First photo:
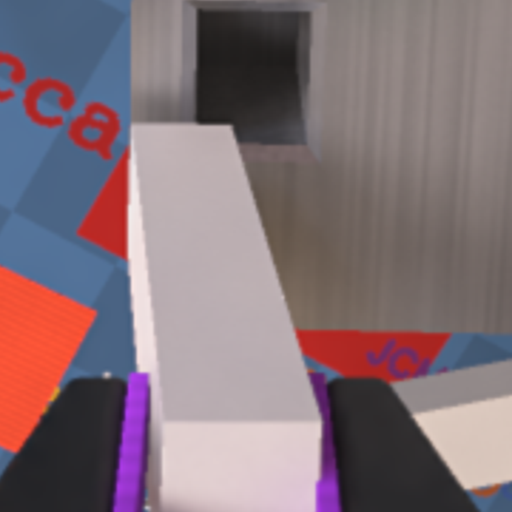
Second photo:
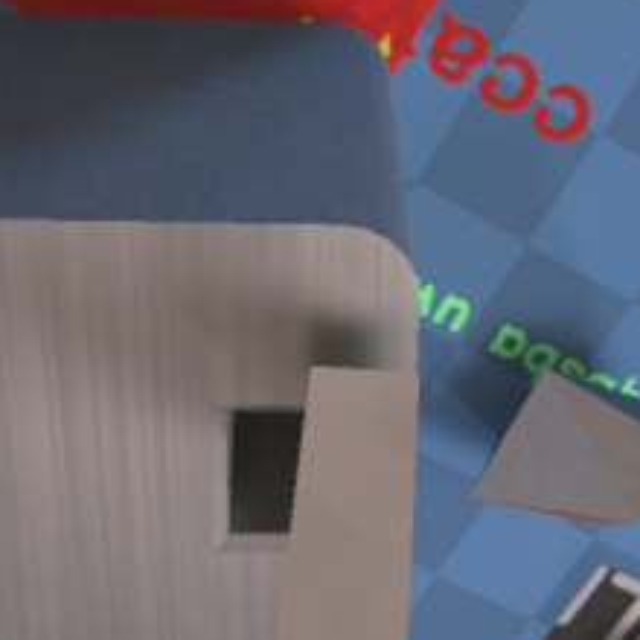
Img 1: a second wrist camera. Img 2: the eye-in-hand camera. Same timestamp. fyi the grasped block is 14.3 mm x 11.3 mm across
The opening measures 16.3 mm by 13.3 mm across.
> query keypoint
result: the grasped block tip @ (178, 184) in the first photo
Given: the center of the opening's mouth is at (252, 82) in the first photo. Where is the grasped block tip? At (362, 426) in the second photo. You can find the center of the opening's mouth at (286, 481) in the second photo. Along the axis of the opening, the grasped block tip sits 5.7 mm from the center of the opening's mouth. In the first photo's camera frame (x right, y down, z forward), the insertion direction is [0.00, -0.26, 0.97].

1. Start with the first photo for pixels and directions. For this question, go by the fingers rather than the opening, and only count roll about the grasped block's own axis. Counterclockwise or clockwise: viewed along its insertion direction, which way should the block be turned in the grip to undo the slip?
It should be turned counterclockwise in the grip.
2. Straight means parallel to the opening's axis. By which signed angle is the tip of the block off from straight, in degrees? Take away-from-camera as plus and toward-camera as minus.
+3°
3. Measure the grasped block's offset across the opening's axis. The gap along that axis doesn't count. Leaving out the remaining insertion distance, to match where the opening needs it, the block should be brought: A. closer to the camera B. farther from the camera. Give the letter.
A
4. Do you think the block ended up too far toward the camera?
No
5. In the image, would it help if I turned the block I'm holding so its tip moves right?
Yes
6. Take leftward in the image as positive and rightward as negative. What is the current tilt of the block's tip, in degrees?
5°
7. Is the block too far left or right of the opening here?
left
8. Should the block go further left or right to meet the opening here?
right
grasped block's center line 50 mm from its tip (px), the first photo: (211, 360)
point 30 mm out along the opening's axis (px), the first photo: (256, 174)
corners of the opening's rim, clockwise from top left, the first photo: (196, 12), (312, 15), (307, 150), (193, 147)
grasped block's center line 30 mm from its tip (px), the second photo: (347, 605)
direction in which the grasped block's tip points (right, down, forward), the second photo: [0.02, -0.66, 0.75]
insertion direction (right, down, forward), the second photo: [-0.07, -0.62, 0.78]
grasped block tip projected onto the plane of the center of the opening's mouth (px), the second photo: (361, 399)
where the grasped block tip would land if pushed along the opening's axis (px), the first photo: (180, 166)
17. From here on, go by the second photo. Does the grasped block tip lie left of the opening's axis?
no
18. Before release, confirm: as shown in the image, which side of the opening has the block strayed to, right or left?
Right
